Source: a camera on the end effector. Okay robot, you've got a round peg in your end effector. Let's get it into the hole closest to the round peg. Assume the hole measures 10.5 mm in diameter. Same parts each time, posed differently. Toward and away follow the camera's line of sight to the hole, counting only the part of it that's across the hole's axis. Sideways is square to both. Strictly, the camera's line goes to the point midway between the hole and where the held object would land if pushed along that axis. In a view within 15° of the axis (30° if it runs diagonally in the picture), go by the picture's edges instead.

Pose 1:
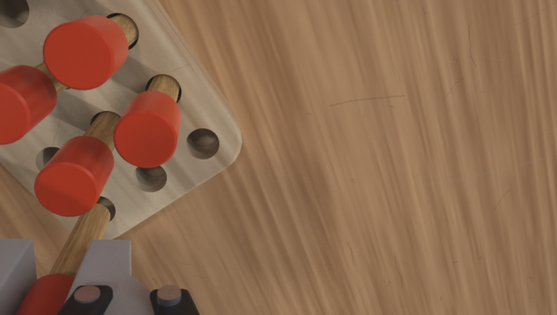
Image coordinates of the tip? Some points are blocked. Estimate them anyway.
(96, 214)

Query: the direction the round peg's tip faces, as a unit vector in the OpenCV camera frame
[-0.15, -0.37, 0.92]

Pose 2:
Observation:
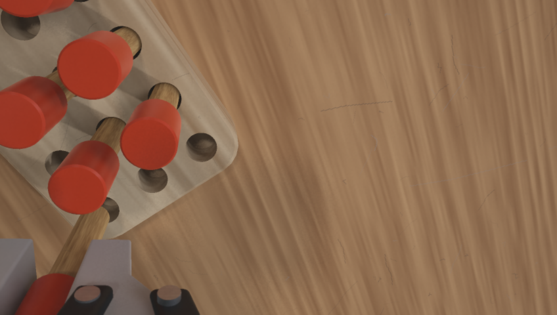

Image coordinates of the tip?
(95, 216)

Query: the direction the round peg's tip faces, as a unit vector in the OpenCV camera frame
[-0.16, -0.35, 0.92]

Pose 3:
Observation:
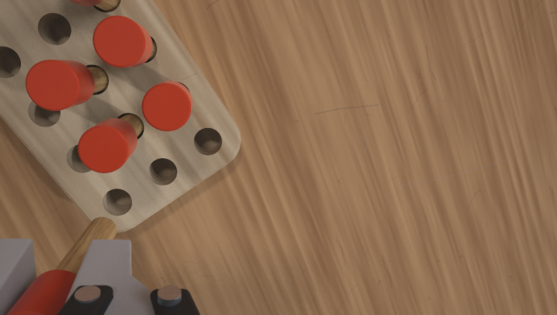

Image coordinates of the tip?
(103, 228)

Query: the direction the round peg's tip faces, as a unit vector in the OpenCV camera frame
[-0.12, -0.23, 0.96]

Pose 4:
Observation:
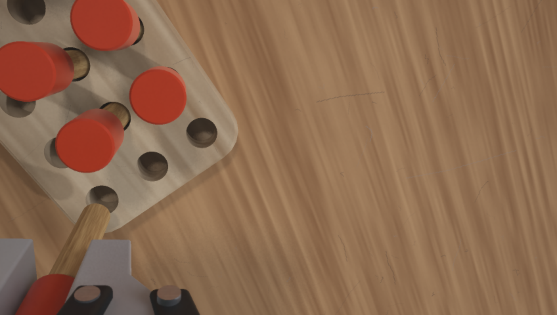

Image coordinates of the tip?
(96, 214)

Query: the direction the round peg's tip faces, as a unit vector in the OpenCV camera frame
[-0.15, -0.37, 0.92]

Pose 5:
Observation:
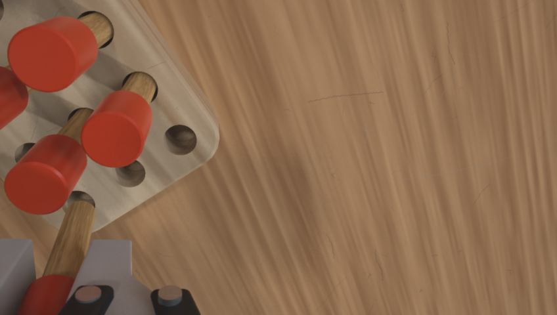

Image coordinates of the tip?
(81, 211)

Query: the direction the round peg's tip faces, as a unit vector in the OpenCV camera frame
[-0.24, -0.39, 0.89]
